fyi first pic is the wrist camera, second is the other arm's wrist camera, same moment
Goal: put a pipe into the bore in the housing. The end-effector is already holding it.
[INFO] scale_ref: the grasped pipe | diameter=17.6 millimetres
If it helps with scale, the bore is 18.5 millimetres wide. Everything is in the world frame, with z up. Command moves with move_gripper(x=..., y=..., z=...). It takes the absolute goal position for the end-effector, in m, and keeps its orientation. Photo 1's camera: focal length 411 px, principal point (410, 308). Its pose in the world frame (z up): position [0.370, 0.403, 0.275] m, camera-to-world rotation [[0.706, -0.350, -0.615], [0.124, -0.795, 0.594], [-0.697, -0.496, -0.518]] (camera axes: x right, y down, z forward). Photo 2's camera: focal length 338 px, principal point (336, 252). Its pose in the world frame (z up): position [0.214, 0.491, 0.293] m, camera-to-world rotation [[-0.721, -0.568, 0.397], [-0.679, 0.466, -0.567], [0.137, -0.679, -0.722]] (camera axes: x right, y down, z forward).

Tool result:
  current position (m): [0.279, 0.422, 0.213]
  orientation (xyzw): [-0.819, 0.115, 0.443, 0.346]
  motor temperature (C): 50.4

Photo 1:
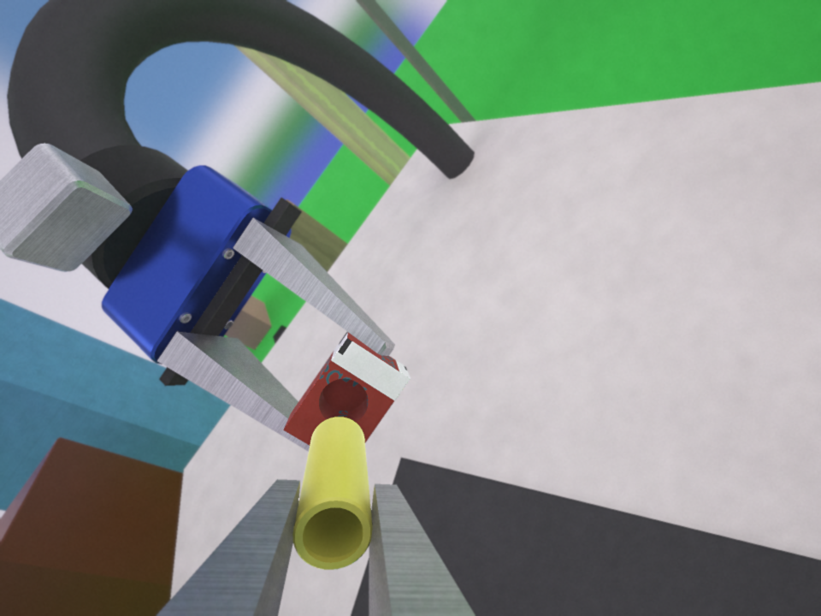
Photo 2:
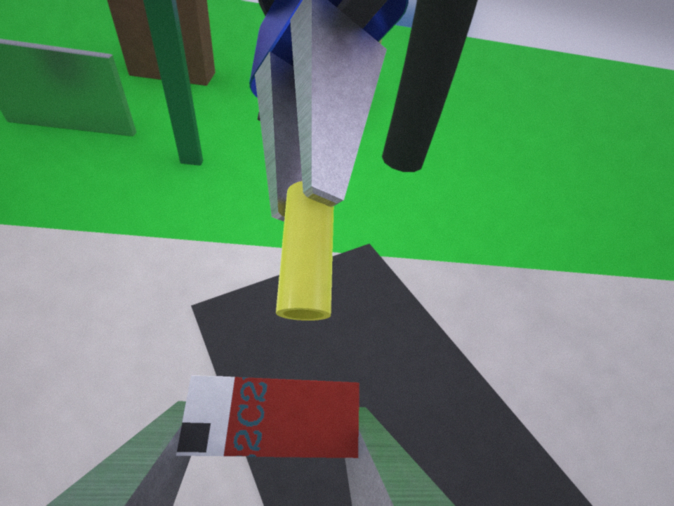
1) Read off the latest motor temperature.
50.4 C
